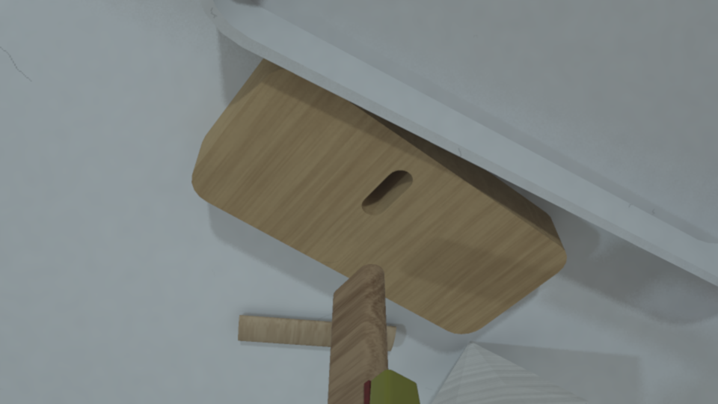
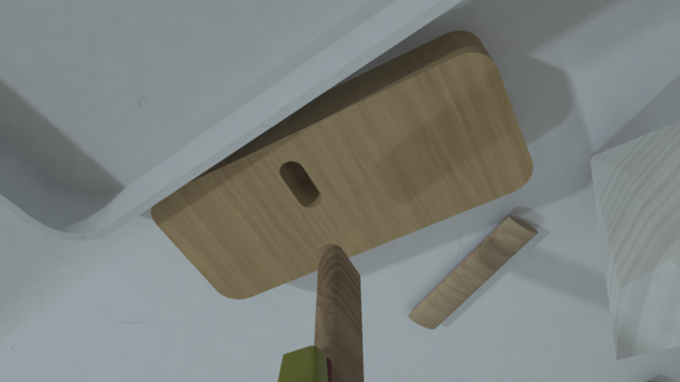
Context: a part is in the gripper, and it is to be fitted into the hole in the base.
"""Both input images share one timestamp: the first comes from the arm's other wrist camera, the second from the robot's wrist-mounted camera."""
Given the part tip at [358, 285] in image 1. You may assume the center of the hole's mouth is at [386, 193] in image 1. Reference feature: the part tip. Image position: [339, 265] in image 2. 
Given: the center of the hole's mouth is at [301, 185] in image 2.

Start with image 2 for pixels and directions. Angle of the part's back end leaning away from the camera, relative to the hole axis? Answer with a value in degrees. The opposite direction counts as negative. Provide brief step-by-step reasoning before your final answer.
Leading end at [339, 265]
30 mm back along its center line: [339, 366]
If it were straight, that would be at [345, 364]
The difference has a component of 1.9 px away from the camera
At about 3.02 px/mm, that's 1.9 / 3.02 = 0.6 mm
Its back end leans asin(0.6 / 30) = 1° that way, so its leading end points towards the camera
So: 1

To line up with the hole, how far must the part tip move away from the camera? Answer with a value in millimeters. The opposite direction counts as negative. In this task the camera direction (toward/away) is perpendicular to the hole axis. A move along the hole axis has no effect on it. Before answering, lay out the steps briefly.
Image 2: leading end at [339, 265], hole at [301, 185]
Image 1: leading end at [358, 285], hole at [386, 193]
Let g be the gap along the axis, d the offset away from image 2's camera, and s the offset to the right in image 2
s ≈ 9.6 mm
In image 2 it looks 20.0 mm out along the axis: 0.58 g + 0.82 d - 0.04 s = 20.0
In image 1 it looks -9.2 mm across the axis (right is positive): -0.95 d + 0.3 s = -9.2
Solving: g = 17.2 mm, d = 12.7 mm
So: -12.7

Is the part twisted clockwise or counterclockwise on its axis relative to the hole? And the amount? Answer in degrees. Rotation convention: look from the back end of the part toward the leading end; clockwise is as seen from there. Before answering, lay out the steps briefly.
Across its leading end, its midline runs from [329, 269] to [351, 261]
Matched to the hole, that would run from [329, 269] to [351, 261]
So it's rolled about 0°
So: 0°

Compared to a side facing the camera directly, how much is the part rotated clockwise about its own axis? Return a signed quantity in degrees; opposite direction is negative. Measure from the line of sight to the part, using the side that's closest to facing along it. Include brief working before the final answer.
Across its leading end, its midline runs from [329, 269] to [351, 261]
Square to the camera, that would run from [327, 265] to [352, 265]
So it's rolled about 27° counterclockwise
So: -27

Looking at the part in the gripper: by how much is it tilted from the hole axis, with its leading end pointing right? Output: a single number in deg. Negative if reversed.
2

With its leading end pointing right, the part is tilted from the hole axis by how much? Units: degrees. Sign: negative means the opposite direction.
2

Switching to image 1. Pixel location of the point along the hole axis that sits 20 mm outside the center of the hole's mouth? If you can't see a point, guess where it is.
[392, 248]

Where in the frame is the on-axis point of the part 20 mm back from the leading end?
[357, 351]

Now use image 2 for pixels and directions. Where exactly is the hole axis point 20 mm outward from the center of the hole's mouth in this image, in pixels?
[299, 234]

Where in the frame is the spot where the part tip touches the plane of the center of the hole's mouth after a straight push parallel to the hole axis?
[337, 221]

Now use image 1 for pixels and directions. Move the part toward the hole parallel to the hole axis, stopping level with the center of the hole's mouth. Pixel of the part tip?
[356, 235]

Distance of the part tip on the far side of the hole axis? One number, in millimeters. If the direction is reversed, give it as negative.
13.4
